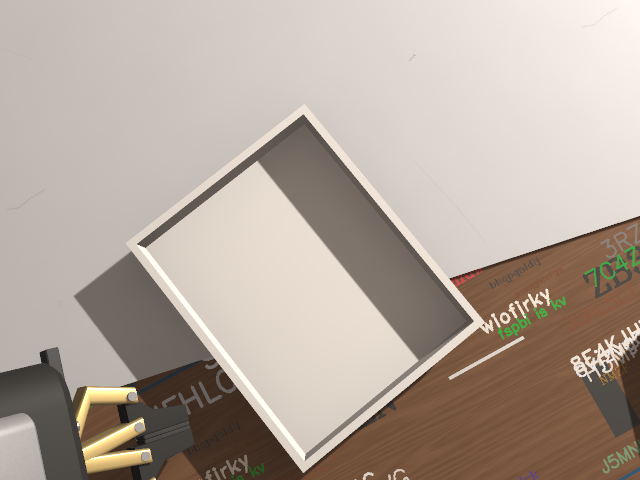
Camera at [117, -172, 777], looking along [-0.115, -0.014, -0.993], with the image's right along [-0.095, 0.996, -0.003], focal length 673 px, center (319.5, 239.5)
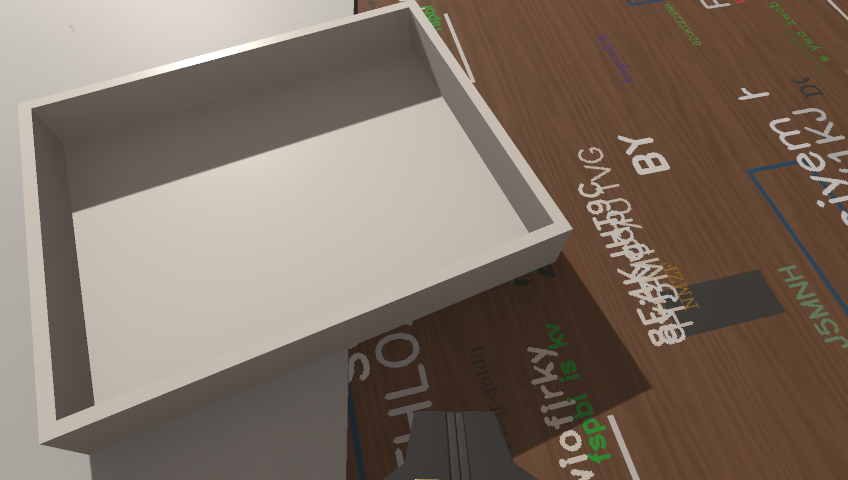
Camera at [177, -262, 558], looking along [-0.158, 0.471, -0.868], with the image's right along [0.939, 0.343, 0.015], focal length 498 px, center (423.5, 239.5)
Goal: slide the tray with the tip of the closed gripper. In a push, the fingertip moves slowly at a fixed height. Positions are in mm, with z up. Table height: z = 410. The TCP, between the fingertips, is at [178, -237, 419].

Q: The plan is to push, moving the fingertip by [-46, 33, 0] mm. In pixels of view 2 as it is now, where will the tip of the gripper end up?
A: [347, 267]

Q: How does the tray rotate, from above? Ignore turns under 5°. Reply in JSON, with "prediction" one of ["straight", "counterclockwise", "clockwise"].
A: {"prediction": "straight"}

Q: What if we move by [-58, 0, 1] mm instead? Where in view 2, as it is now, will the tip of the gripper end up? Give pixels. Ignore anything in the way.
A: [259, 351]
